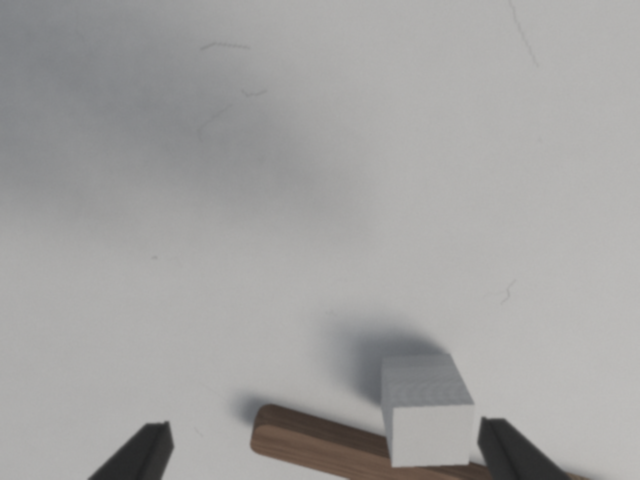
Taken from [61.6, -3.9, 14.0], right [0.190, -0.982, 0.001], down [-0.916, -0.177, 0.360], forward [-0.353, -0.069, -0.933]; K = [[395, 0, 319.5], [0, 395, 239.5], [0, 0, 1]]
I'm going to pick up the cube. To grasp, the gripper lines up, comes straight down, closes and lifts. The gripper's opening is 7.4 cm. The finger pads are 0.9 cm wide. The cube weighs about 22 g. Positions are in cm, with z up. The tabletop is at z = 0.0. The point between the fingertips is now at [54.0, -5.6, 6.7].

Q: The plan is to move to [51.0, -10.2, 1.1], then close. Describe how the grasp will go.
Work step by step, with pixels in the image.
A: Open fingertips: [330, 393] and [511, 390]
Their height above the table: 1.1 cm
Way in: clear.
The fingers overlap it by 1.8 cm from their tips.
Width at the pads: 2.8 cm
Once gripped, the pads press on it head-on.
Weight: about 22 g
Center of mass: [422, 407], 0.4 cm horizontally from the middle of where it's gripped
The pads can hold that.
Answer: It's held firmly, and lifts cleanly.

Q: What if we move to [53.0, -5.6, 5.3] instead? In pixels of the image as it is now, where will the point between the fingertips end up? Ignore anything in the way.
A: [317, 416]

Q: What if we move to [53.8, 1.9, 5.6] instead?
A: [37, 361]
